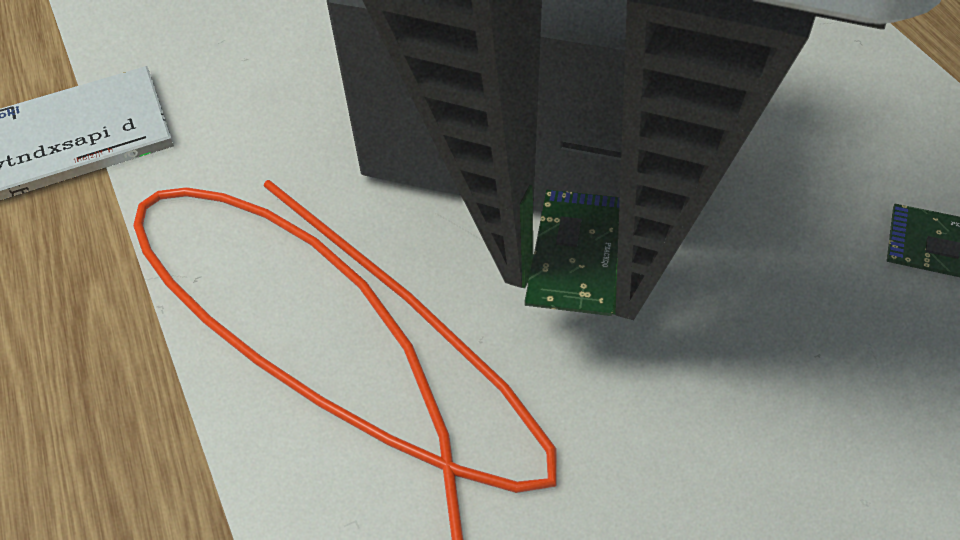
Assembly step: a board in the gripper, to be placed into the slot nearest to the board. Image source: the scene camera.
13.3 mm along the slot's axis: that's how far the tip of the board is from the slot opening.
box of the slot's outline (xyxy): [561, 142, 642, 163]
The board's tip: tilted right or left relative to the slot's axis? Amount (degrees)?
left, 6°
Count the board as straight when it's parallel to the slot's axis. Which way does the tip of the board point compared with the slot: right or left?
Left
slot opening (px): [601, 152]
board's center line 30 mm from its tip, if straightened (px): [559, 280]
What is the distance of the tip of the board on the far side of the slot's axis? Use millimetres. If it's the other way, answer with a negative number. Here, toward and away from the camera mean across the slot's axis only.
+3.4
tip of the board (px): [586, 195]
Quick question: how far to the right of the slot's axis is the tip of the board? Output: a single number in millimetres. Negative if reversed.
-0.3
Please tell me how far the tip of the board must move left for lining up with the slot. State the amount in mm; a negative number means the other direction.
-0.3
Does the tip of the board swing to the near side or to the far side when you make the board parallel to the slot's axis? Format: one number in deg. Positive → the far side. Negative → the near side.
-1
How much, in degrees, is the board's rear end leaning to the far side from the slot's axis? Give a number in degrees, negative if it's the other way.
-1
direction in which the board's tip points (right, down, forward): [0.18, -0.78, 0.59]
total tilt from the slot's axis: 6°
